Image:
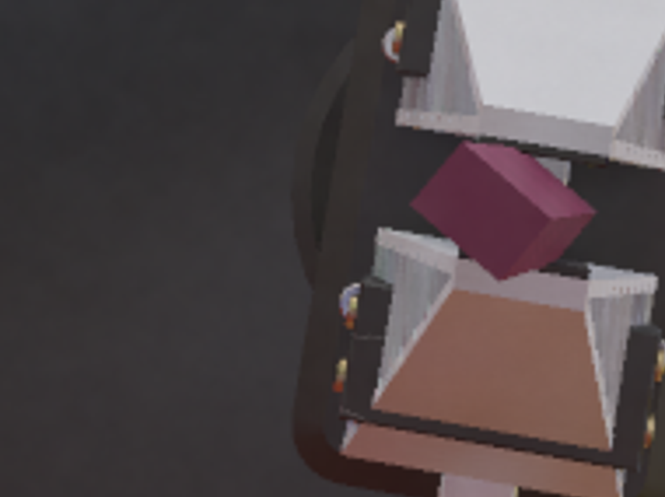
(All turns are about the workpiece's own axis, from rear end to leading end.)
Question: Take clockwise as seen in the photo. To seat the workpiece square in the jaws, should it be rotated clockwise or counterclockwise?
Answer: Counterclockwise
